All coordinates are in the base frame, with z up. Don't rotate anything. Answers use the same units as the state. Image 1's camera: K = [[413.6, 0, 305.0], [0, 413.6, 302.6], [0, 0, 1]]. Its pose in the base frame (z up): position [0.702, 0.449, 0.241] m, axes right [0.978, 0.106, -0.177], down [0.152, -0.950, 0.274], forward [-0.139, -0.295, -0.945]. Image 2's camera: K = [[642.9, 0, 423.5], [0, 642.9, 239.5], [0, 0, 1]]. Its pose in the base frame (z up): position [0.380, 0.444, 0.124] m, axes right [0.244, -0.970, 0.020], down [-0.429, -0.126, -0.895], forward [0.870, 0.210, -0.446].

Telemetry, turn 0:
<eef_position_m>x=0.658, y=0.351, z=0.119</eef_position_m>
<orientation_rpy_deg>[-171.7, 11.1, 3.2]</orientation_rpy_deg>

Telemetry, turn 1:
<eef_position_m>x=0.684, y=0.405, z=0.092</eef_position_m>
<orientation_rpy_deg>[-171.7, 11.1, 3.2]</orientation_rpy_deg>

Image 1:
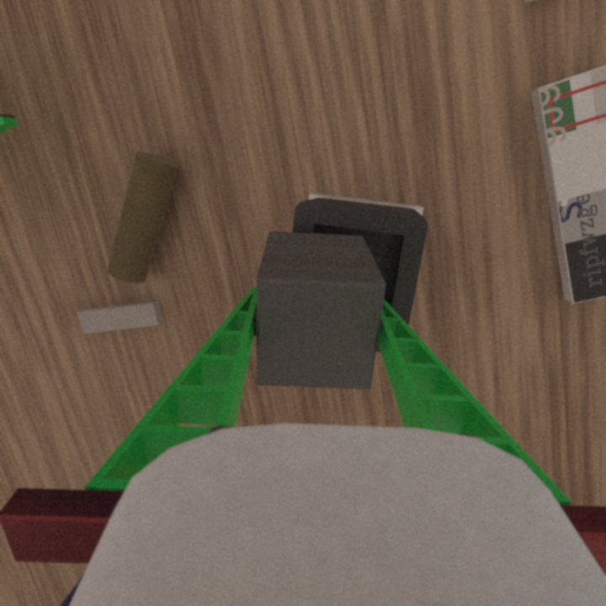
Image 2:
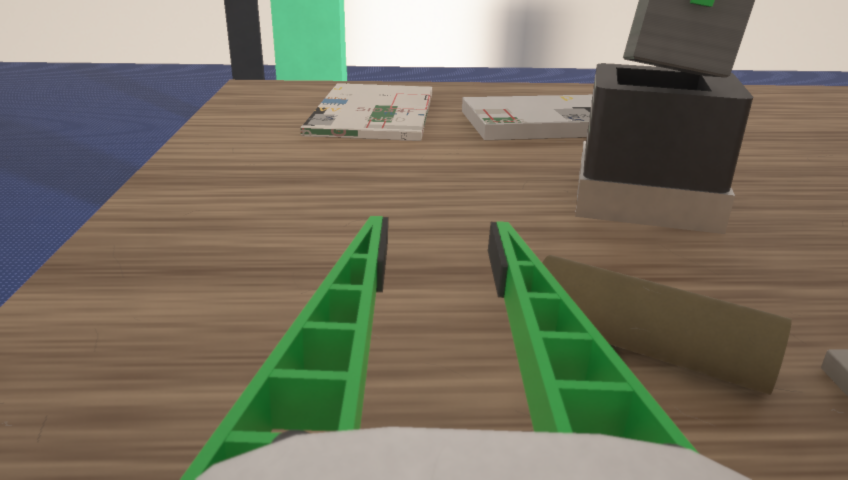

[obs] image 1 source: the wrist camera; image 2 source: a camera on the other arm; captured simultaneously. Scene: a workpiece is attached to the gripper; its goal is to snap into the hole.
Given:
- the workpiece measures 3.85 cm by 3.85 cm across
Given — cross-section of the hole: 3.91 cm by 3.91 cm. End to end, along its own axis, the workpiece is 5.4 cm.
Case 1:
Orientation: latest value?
[-171.7, 11.1, 3.2]
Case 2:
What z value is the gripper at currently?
0.092 m
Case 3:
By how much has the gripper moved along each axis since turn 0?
x=0.026, y=0.054, z=-0.027
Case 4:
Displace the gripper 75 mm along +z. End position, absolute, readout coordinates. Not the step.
x=0.684, y=0.405, z=0.167
